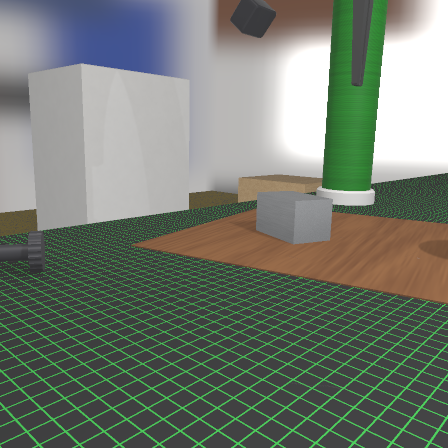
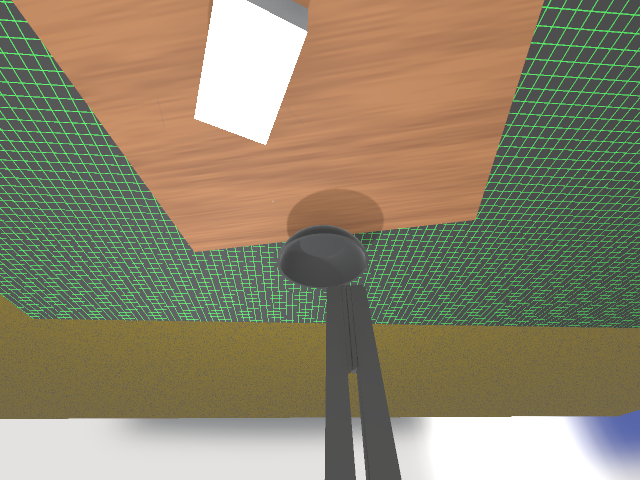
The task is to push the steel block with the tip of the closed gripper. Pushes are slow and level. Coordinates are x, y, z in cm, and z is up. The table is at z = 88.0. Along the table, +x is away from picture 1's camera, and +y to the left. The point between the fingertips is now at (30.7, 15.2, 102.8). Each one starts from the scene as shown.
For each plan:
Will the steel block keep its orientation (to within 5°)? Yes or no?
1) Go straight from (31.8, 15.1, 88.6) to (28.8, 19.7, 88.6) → No
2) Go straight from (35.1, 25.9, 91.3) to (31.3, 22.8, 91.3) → Yes
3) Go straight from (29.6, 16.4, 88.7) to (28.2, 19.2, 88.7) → No
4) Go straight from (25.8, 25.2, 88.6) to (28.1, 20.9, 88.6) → No
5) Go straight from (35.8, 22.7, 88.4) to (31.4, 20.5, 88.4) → No
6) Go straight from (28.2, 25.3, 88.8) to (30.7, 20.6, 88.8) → No
